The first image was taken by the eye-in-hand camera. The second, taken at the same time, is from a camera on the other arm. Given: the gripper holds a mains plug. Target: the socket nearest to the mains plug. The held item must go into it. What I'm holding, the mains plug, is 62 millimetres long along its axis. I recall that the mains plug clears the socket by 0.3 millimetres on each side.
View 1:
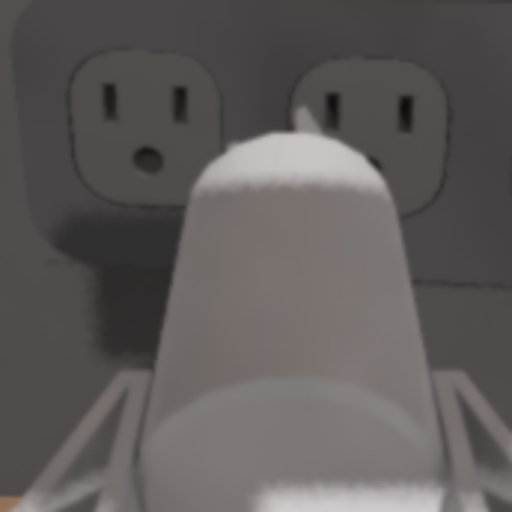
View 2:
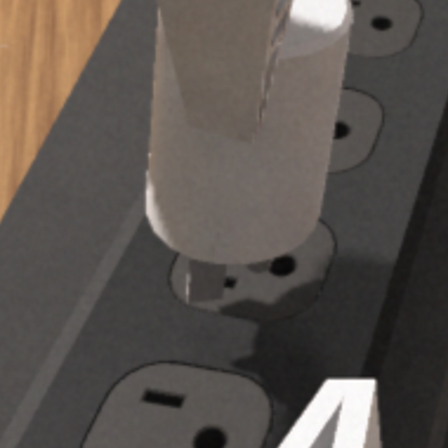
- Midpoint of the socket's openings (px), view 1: [367, 141]
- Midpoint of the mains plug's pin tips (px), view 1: [291, 162]
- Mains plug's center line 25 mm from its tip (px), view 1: [291, 258]
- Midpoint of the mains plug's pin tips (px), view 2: [226, 269]
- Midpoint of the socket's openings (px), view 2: [254, 259]
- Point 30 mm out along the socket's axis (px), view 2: [245, 151]
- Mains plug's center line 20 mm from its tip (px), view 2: [235, 190]
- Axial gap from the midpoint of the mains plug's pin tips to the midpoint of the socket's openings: 11.3 mm
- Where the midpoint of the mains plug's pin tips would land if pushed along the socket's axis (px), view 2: [230, 308]
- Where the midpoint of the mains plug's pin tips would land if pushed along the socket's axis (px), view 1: [297, 136]

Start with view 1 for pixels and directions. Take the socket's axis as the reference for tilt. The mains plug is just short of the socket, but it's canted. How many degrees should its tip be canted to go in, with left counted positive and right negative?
-6°

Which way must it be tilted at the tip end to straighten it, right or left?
right

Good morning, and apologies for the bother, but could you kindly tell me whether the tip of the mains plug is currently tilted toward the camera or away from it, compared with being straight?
Toward

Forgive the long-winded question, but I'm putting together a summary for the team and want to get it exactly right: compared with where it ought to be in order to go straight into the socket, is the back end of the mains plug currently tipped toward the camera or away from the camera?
Away

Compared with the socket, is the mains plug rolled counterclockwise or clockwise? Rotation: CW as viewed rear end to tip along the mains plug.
Counterclockwise

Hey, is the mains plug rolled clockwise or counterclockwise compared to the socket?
Counterclockwise

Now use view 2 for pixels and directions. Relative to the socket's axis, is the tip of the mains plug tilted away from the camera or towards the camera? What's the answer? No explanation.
Towards

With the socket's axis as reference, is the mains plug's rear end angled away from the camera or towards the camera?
Away

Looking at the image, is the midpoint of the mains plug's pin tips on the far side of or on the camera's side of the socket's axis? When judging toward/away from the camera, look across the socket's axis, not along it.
Camera's side
